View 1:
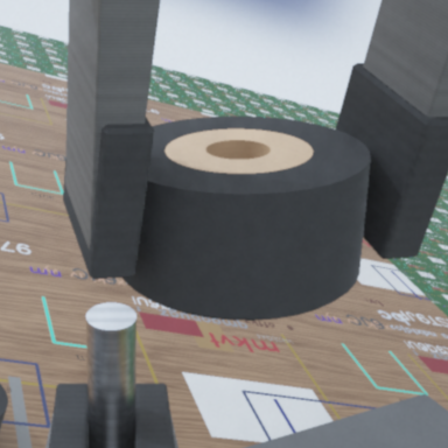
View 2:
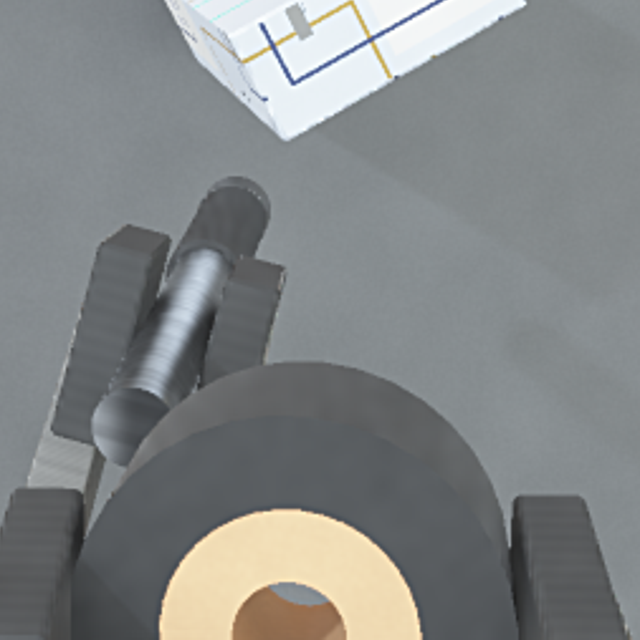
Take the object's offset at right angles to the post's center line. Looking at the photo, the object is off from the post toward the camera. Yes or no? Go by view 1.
Yes
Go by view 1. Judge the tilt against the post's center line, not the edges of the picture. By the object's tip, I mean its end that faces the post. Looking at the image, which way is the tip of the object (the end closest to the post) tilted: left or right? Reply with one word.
right
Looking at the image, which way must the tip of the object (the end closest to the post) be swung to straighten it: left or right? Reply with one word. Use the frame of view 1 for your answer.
left
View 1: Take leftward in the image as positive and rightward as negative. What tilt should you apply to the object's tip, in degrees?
2.1°
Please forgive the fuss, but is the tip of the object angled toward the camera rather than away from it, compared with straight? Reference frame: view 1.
Yes
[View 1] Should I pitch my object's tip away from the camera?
Yes.
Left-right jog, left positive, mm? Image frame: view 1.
18.5 mm
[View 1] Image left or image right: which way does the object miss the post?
Image right
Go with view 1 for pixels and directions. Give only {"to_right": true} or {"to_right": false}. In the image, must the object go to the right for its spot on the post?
{"to_right": false}
